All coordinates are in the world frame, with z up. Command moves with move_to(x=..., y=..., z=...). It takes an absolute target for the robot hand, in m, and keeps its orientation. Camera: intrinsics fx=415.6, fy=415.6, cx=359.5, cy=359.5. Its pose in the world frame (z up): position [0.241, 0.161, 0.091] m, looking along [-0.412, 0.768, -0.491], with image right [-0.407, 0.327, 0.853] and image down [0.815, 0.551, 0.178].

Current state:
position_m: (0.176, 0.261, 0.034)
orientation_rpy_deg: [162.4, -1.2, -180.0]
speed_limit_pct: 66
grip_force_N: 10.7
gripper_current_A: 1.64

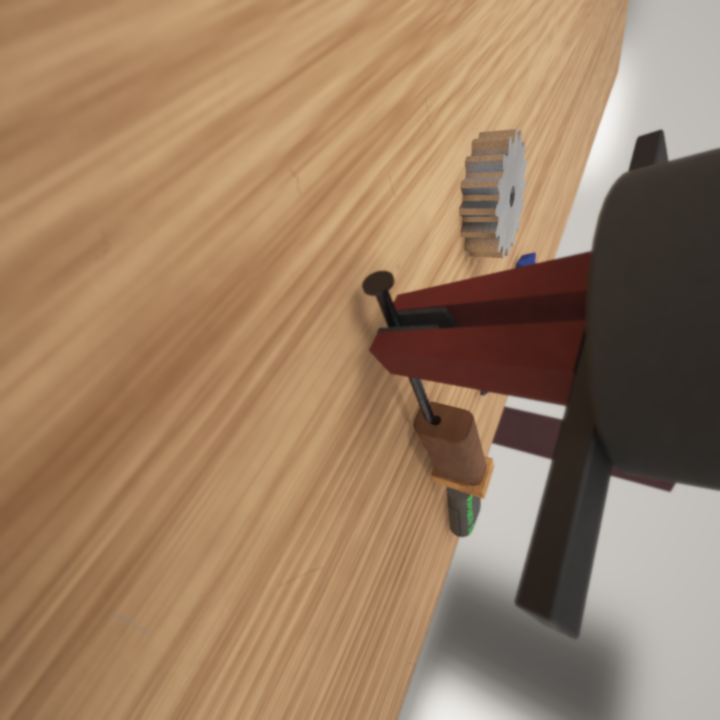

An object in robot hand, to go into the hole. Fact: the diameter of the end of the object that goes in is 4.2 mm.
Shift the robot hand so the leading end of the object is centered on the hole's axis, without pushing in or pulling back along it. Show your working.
Now at (0.176, 0.261, 0.034)
Move by (-0.003, 0.000, 0.000)
x: 0.176 - 0.003 = 0.173
y: 0.261 + 0.000 = 0.261
z: 0.034 + 0.000 = 0.034
So: move_to(x=0.173, y=0.261, z=0.034)
